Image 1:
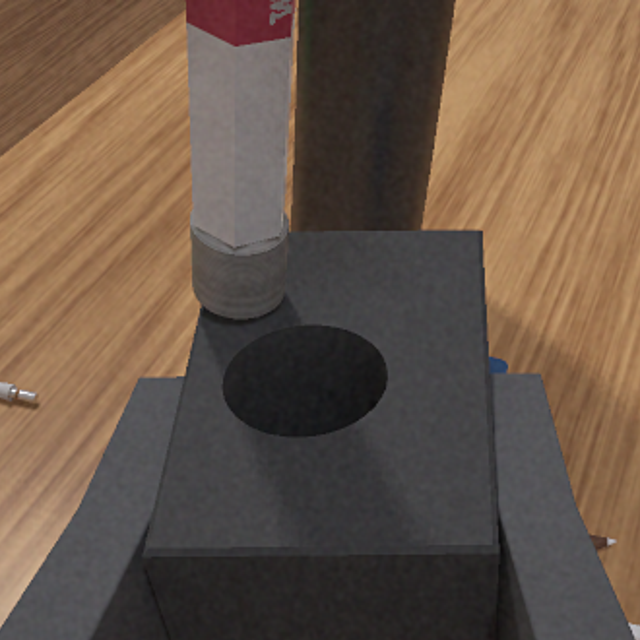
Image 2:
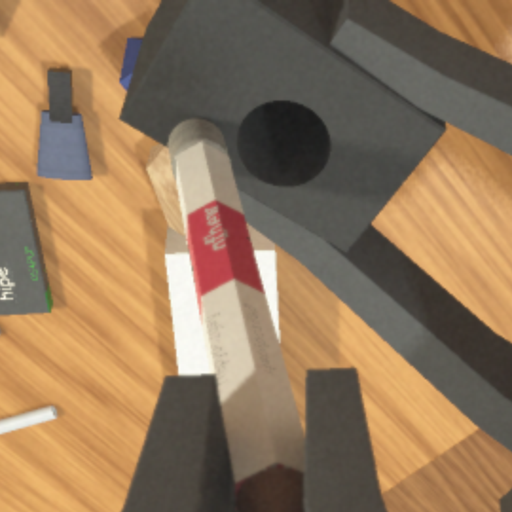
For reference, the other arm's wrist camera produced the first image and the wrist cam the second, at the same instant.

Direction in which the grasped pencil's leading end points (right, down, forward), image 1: [-0.16, 0.59, 0.79]
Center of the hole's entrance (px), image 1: x=305, y=378
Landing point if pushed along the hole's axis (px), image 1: x=240, y=298
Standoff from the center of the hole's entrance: 1.0 mm
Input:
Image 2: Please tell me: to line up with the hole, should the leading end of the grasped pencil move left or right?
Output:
Right
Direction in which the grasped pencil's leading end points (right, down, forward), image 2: [-0.23, -0.62, 0.75]
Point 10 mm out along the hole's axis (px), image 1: x=295, y=304
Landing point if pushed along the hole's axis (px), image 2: x=196, y=141
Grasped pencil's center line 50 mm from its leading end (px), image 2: x=225, y=276
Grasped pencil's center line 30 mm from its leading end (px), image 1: x=241, y=60
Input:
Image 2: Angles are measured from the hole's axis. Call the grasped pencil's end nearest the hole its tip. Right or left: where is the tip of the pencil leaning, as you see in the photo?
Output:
left
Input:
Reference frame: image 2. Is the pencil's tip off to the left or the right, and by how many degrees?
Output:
The left, 9.4°
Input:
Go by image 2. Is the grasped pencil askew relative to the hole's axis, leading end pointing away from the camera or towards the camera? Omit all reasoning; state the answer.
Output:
Away
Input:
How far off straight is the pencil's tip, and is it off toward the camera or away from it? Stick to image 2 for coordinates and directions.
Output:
6.3°, away from the camera
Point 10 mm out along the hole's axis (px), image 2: x=282, y=171
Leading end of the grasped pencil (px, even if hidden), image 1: x=239, y=291
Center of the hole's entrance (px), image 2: x=284, y=144
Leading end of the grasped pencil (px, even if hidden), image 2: x=196, y=143
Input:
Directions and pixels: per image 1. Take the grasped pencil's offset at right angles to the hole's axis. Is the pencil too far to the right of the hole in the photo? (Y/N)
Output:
N
